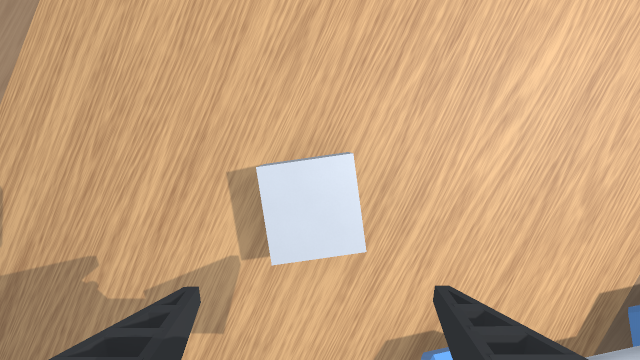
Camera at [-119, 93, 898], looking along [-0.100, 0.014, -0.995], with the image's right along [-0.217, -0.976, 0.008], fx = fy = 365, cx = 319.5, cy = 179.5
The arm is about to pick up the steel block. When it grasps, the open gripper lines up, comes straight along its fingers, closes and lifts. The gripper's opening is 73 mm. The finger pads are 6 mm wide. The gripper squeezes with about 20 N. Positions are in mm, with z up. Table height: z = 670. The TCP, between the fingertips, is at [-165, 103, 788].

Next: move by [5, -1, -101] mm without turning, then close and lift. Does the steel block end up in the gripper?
Yes
